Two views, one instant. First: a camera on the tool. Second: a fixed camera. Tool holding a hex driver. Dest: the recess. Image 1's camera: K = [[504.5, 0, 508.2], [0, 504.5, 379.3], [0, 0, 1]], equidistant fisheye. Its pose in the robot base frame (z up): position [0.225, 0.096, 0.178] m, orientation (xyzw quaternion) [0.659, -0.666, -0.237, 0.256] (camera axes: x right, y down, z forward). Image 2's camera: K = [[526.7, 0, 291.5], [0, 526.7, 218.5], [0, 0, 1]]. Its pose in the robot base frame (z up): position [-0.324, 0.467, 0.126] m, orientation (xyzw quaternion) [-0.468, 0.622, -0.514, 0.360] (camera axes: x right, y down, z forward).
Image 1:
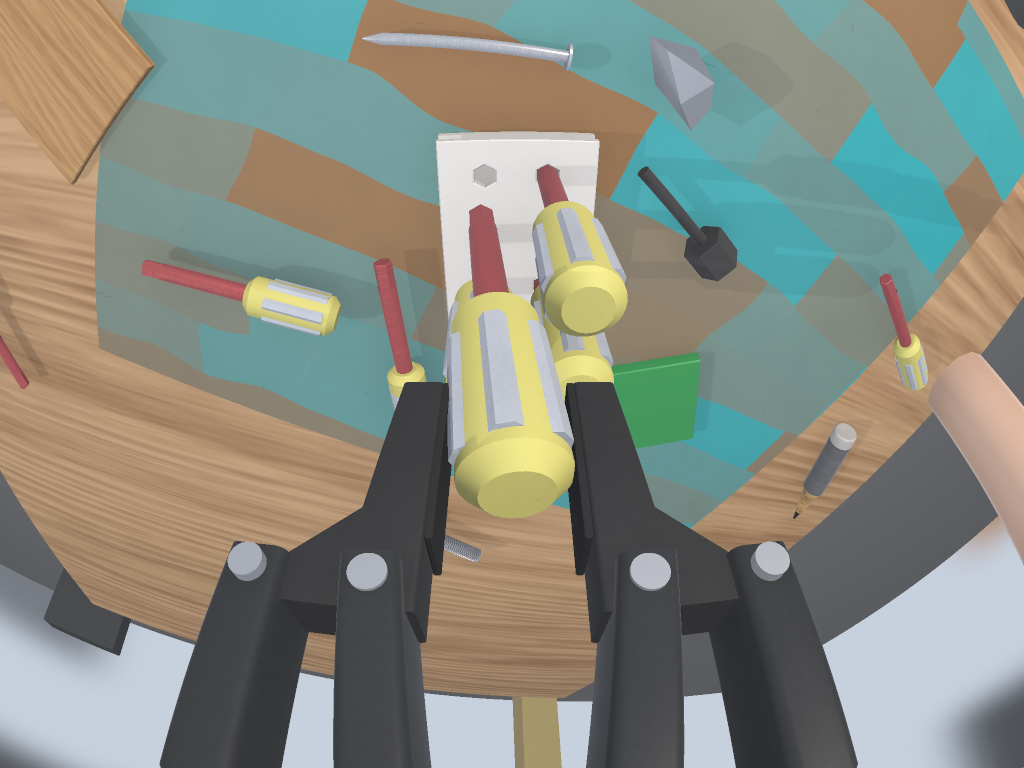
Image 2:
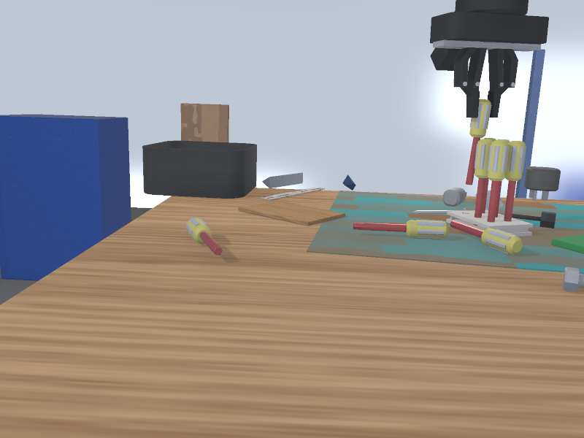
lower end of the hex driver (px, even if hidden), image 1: (480, 215)
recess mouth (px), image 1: (484, 176)
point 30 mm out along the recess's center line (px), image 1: (483, 208)
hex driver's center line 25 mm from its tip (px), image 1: (486, 255)
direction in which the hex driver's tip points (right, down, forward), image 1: [-0.10, -0.66, 0.75]
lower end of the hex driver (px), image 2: (468, 184)
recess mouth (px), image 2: (465, 213)
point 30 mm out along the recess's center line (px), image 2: (468, 186)
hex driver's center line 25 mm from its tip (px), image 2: (472, 162)
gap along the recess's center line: 33 mm
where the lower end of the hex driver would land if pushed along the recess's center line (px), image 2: (465, 213)
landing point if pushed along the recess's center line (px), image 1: (482, 179)
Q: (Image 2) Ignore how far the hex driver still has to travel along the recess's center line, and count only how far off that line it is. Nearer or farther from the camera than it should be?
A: nearer
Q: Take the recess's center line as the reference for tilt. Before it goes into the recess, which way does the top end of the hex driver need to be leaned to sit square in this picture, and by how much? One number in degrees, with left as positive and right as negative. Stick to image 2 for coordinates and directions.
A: 3°
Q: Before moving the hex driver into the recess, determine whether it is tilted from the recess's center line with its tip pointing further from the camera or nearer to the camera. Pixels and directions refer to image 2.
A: nearer
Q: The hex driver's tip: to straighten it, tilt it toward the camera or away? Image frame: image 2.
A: Away, by 2°.
